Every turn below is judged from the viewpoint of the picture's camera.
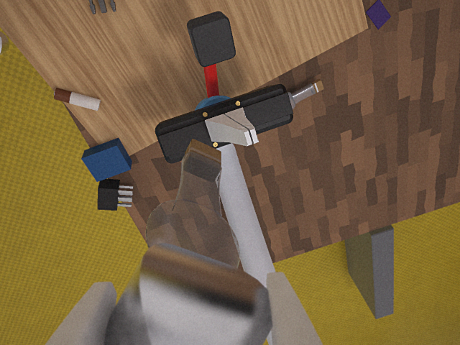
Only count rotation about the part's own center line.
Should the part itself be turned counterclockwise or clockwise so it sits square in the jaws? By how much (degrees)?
31° counterclockwise
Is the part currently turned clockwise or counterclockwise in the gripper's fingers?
clockwise
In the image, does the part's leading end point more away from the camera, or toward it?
away
